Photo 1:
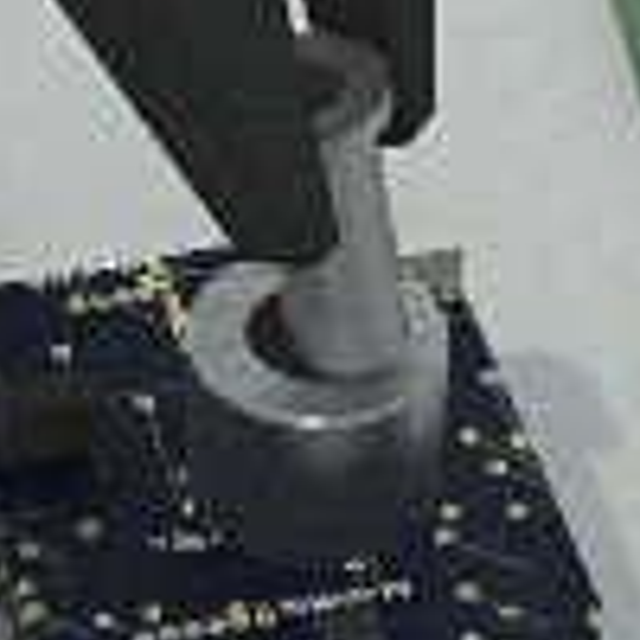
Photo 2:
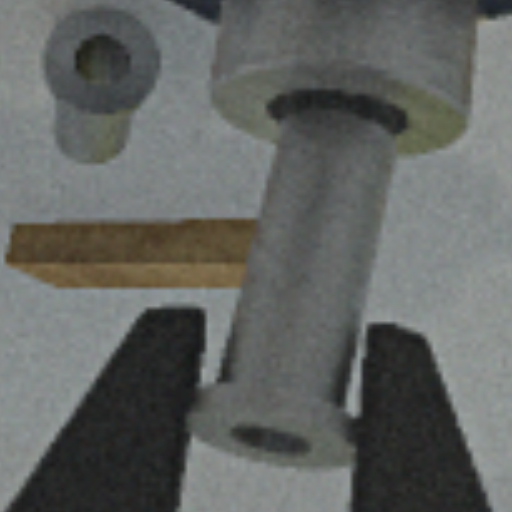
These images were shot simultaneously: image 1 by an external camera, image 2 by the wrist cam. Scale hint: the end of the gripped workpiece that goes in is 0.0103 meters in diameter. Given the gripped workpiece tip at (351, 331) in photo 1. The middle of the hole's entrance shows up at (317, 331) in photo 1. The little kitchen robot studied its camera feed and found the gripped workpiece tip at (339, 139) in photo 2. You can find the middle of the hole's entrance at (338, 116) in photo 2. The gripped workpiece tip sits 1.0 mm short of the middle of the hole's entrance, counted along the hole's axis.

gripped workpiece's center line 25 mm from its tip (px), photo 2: (275, 415)
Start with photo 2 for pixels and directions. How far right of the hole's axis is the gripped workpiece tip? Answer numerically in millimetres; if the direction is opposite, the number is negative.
0
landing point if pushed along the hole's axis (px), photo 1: (350, 340)
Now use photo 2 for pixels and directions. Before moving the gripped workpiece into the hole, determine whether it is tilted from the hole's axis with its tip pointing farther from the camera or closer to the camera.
farther
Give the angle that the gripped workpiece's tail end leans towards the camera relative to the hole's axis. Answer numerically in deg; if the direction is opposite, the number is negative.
8.2
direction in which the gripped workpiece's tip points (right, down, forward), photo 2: [0.17, -0.84, 0.52]
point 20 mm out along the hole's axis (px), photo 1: (323, 149)
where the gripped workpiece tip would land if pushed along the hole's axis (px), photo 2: (340, 128)
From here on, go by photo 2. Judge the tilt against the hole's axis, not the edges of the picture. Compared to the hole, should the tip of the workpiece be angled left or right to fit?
Left.
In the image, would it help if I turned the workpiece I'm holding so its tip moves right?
No
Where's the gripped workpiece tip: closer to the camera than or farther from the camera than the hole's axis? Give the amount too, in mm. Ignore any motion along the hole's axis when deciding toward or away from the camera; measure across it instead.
farther, 3 mm
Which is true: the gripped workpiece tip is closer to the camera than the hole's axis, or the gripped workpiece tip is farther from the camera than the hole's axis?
farther
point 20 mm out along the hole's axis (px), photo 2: (310, 347)
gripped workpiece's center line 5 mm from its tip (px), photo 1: (342, 288)
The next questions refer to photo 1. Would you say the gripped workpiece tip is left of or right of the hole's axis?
right
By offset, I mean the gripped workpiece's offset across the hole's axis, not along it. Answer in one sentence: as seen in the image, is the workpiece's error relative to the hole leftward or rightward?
Its error is rightward.
